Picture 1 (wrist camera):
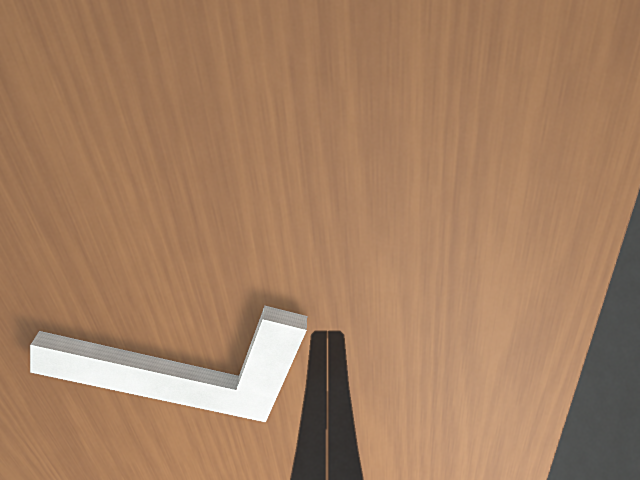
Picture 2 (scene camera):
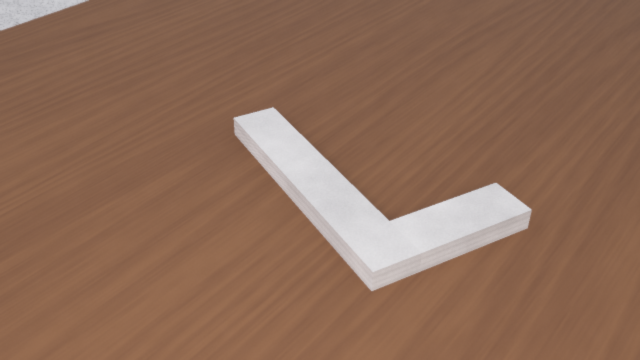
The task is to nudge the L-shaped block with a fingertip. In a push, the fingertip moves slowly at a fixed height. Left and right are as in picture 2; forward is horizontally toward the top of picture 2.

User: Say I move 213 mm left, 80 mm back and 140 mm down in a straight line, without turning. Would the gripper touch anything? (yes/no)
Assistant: yes
